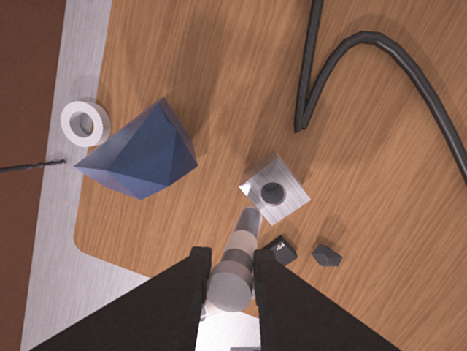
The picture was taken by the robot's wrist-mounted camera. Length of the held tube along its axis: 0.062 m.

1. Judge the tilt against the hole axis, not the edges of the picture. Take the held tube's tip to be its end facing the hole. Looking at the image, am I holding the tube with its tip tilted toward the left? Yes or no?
No
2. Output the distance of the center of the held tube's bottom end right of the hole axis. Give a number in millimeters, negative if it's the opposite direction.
-13
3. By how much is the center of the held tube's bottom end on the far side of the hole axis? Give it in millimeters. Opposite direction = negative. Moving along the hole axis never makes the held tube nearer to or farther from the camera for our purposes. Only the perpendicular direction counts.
8
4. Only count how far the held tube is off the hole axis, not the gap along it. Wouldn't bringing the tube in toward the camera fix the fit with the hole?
Yes
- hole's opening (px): [272, 193]
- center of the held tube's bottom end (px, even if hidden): [251, 215]
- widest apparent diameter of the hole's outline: 24 px
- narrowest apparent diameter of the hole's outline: 22 px
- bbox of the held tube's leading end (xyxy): [241, 205, 261, 224]
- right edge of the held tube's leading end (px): [261, 215]
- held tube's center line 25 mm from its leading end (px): [244, 237]
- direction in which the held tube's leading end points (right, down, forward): [0.20, -0.26, 0.94]
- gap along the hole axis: 14 mm
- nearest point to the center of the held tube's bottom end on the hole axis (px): [273, 202]
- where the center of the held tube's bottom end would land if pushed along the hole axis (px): [251, 206]
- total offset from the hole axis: 16 mm
